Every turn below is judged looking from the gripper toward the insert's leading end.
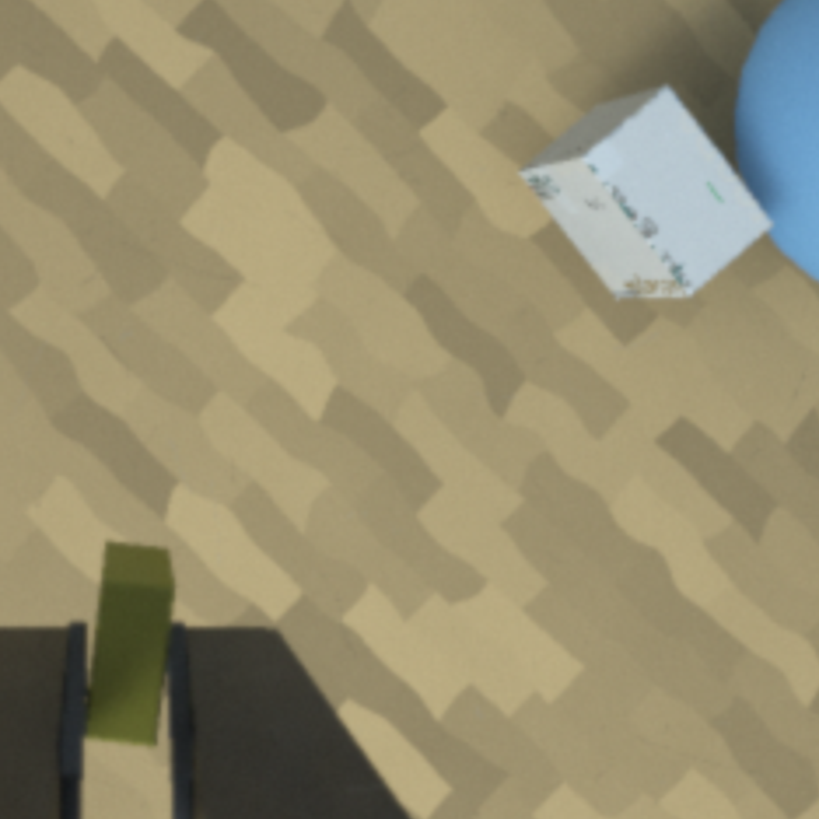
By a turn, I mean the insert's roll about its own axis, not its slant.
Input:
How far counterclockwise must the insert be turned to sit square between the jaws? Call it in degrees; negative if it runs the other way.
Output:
7
